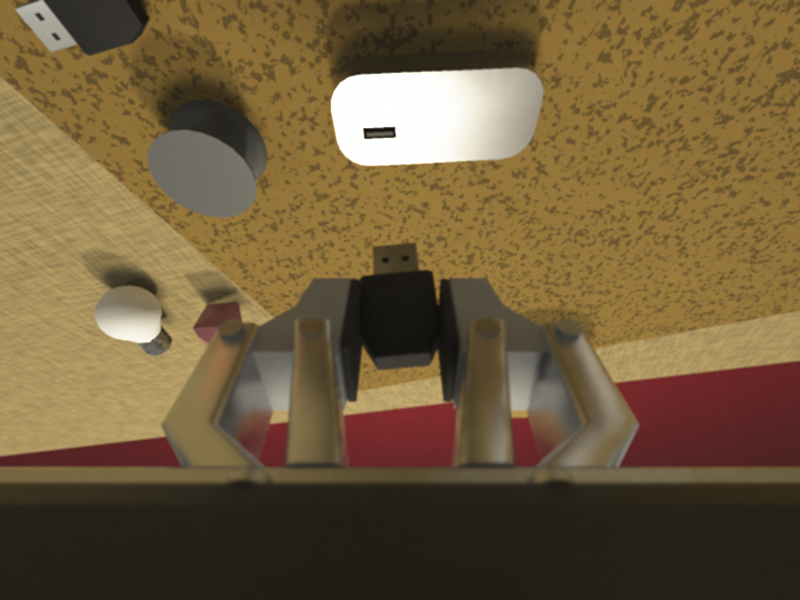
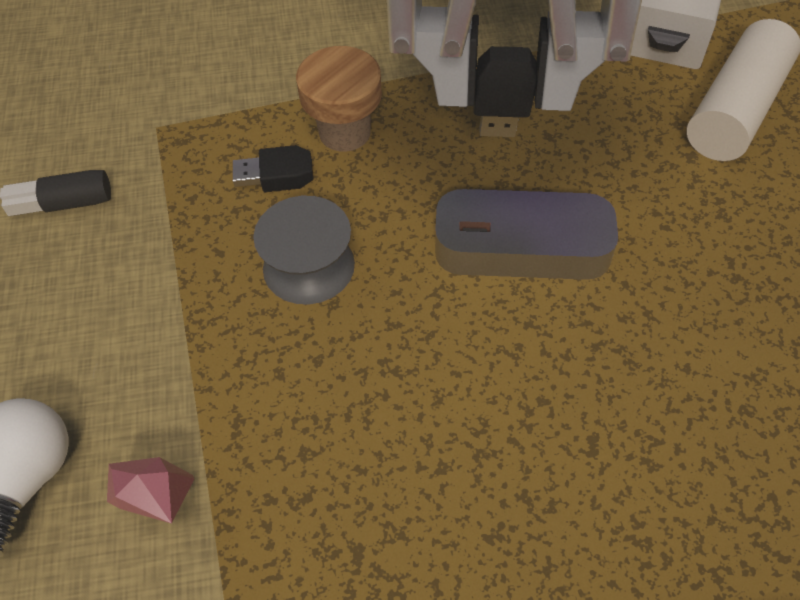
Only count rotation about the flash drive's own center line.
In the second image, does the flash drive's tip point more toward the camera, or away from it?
away

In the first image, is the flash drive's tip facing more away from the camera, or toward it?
away

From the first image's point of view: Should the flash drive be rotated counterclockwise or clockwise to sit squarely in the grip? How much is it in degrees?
4° clockwise

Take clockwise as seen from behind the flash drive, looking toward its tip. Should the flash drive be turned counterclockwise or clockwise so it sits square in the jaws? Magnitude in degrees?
4° clockwise
